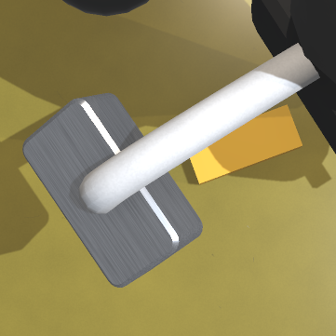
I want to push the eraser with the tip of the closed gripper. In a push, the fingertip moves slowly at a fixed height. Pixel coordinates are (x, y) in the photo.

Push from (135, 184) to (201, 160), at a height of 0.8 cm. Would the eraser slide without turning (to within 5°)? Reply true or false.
true
